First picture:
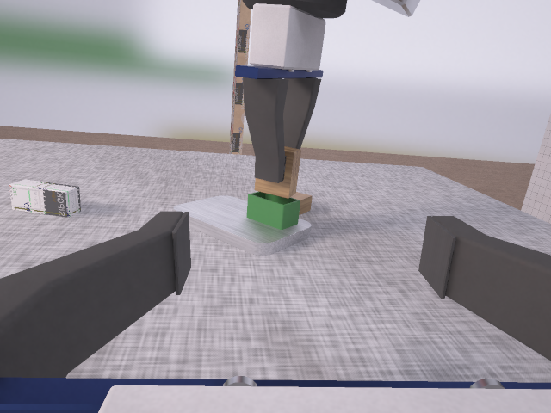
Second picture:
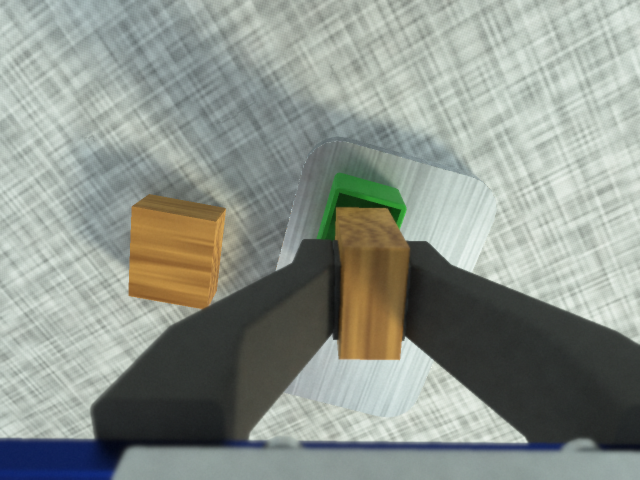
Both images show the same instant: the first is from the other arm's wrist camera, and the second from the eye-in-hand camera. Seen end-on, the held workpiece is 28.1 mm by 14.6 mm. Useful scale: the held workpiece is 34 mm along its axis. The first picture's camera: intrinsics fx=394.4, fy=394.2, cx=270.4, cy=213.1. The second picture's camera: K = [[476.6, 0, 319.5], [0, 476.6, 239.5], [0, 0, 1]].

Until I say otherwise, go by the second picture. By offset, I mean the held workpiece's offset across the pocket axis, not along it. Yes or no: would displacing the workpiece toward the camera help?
No

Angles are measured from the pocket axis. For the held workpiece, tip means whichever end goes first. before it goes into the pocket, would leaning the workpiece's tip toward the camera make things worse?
no

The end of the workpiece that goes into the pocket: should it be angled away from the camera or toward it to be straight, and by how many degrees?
Toward the camera, 2°

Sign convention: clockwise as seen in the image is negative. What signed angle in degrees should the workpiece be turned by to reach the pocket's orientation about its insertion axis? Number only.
-14

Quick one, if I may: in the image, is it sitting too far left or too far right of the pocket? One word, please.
right

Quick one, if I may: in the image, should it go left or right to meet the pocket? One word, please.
left

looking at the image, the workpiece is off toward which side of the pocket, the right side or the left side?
the right side

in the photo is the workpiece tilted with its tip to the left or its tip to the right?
left

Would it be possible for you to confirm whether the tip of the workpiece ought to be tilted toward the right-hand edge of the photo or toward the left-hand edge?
It ought to be tilted toward the right-hand edge.
